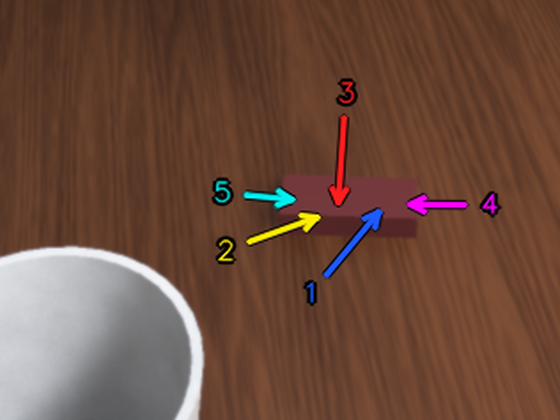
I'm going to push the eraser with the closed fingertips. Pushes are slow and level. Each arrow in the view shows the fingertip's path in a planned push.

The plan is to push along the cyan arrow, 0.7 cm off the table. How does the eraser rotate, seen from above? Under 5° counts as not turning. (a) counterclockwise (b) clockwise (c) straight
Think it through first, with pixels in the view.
The push goes from (246, 195) to (292, 199).
In the view, it goes mostly right.
The center of mass is at (349, 206).
The push's line passes through the center of mass.
Pushing right, through the center of mass, slides it with almost no turn.
Answer: c
